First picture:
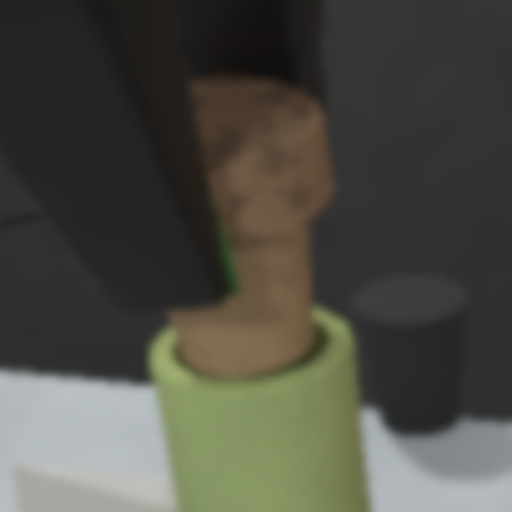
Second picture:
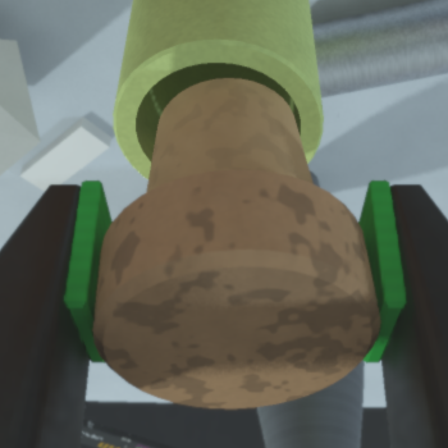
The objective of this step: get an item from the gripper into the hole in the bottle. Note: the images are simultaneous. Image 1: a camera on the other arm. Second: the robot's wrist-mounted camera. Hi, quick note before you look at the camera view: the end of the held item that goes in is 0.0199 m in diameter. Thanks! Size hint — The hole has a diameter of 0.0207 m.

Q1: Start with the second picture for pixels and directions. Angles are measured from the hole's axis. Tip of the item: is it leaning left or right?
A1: Left.
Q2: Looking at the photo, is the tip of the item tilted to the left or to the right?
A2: To the left.
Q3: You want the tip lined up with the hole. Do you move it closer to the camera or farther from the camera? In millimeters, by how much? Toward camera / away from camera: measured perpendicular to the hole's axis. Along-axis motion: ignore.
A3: 0.0 mm
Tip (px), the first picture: (247, 343)
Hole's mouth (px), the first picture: (251, 343)
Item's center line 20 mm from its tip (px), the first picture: (221, 200)
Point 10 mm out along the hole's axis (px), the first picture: (240, 273)
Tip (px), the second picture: (227, 134)
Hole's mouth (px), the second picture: (218, 131)
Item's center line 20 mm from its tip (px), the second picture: (233, 260)
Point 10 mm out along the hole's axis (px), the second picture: (217, 188)
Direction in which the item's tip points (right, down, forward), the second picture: [-0.04, -0.76, 0.65]
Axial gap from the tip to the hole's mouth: 0.5 mm
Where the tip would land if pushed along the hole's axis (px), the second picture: (227, 131)
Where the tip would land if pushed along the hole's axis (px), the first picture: (248, 347)
